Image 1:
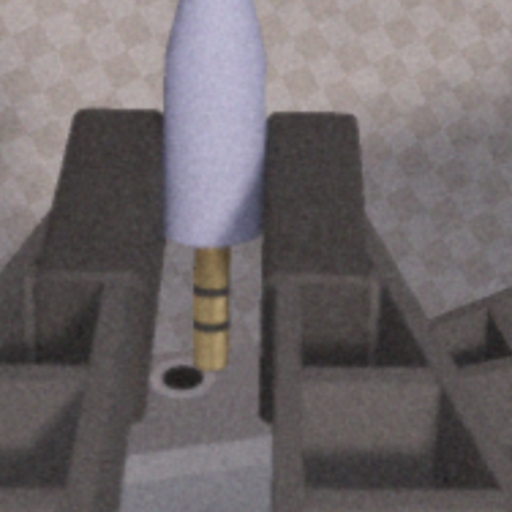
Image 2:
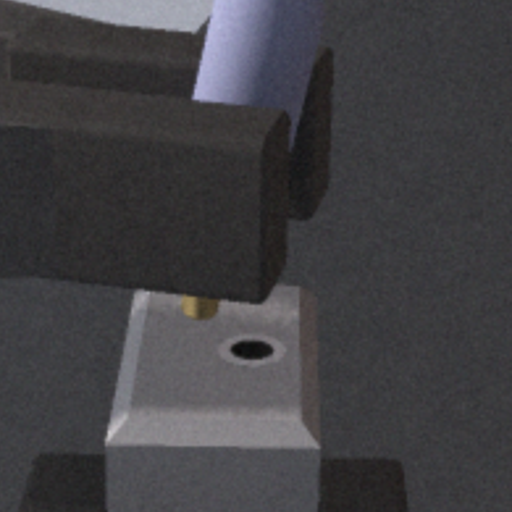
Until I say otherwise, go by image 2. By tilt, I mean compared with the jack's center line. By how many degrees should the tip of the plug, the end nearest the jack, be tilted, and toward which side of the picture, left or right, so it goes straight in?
11.4° to the right
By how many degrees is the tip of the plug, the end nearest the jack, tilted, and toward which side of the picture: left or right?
11.4° to the left
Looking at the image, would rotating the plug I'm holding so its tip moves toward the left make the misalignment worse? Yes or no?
Yes
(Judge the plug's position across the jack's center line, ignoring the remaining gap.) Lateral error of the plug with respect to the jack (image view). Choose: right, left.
Left
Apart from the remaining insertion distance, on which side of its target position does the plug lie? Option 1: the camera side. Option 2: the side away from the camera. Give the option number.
1
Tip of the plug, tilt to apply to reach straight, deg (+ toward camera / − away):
2.7°
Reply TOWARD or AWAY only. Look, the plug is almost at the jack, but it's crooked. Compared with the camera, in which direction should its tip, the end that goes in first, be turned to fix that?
TOWARD
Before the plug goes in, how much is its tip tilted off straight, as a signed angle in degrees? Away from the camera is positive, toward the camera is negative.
+2.7°
